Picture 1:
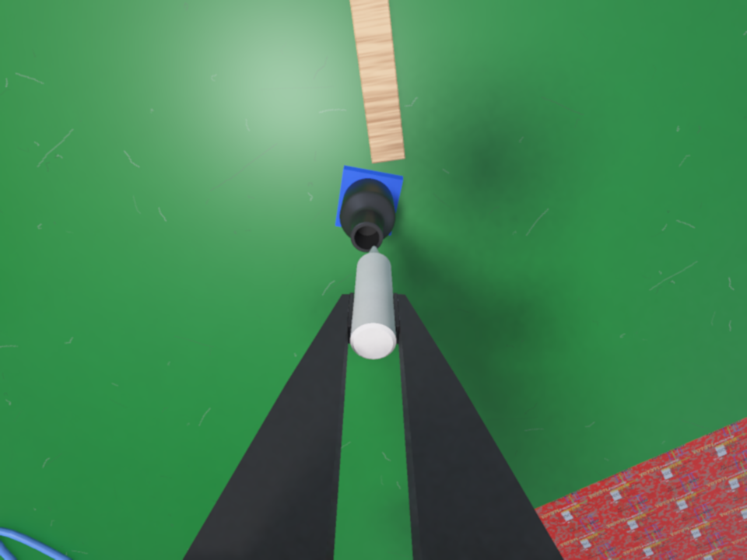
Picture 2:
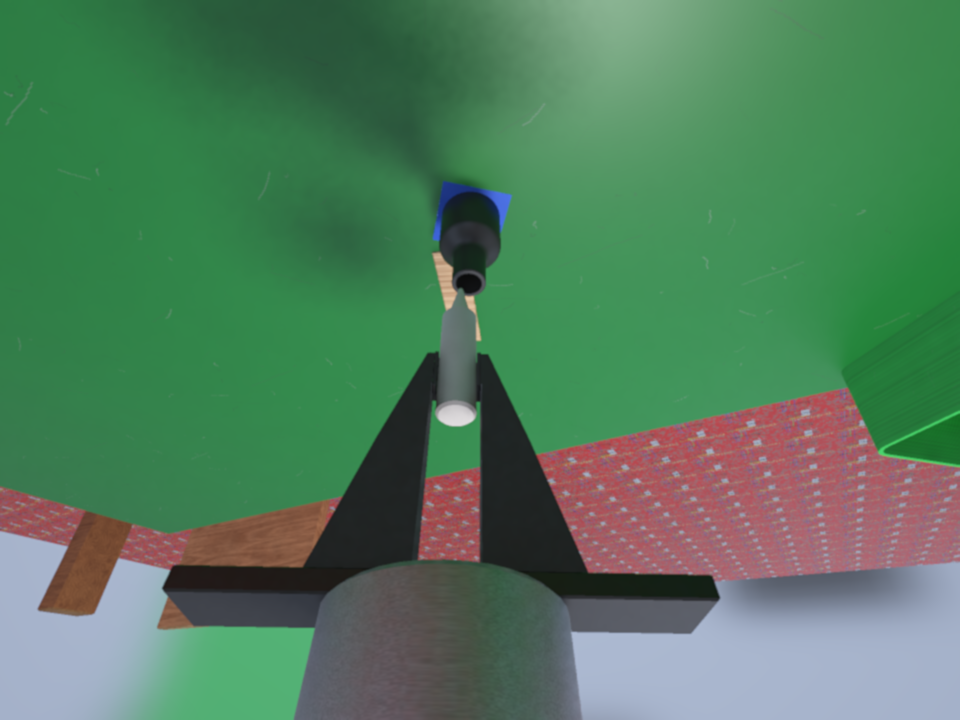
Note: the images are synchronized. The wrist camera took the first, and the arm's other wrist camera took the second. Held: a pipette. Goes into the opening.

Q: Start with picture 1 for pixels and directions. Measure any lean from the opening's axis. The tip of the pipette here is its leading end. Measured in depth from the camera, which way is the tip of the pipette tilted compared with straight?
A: Toward the camera
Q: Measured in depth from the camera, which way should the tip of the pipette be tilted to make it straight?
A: Away from the camera
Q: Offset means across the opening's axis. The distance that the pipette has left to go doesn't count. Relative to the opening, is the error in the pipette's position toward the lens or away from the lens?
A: Away from the lens
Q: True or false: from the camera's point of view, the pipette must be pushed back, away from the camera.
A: False
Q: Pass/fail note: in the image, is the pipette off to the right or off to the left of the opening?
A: Off to the right
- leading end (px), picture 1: (374, 248)
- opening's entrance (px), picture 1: (366, 237)
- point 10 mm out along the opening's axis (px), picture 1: (366, 246)
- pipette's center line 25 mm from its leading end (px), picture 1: (373, 275)
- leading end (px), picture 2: (460, 290)
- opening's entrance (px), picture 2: (468, 283)
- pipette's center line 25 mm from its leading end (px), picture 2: (459, 330)
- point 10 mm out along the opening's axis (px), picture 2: (468, 299)
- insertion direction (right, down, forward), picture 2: [0.00, -0.75, 0.67]
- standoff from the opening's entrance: 6.9 mm
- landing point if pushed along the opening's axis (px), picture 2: (461, 279)
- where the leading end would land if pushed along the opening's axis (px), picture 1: (374, 242)
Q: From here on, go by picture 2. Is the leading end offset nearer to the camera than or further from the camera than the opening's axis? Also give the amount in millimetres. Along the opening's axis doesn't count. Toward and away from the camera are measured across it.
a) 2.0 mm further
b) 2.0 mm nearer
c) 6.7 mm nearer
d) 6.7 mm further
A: b
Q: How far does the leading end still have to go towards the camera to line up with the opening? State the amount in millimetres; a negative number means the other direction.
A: -2.0
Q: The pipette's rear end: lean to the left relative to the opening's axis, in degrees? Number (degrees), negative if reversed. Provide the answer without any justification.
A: 0
